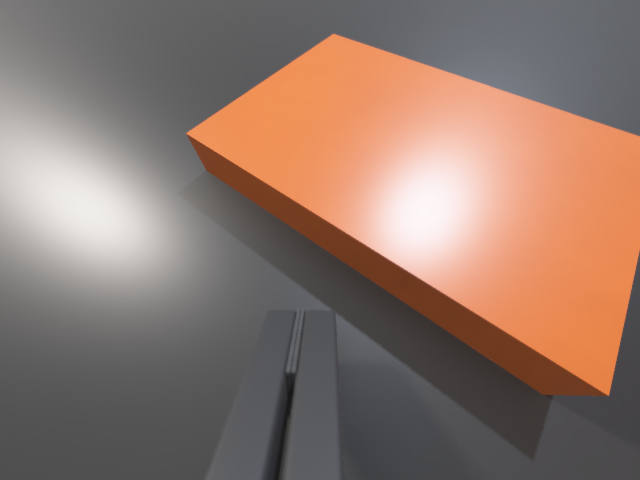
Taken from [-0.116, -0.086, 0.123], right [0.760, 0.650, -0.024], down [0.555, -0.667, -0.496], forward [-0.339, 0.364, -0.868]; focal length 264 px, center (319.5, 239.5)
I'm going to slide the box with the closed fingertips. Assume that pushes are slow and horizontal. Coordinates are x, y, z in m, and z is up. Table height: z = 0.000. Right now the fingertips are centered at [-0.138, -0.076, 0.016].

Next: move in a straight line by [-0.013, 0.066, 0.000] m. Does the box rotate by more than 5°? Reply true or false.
false

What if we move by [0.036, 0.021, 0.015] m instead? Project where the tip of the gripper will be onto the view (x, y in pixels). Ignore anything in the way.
[422, 340]

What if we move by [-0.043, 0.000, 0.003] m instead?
[229, 260]
